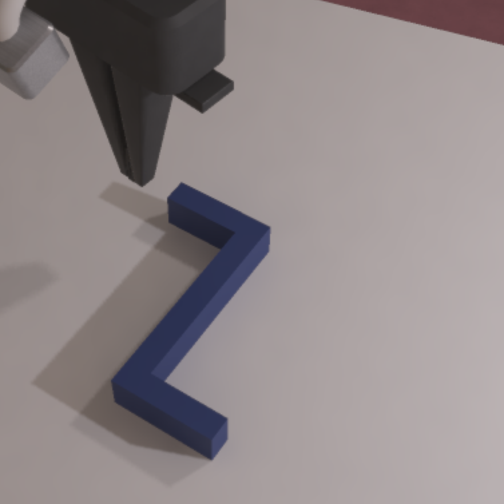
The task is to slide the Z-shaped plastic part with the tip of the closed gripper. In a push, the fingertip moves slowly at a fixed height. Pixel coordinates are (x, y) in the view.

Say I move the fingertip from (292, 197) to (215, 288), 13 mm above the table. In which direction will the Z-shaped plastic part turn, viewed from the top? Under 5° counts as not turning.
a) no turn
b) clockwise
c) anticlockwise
a
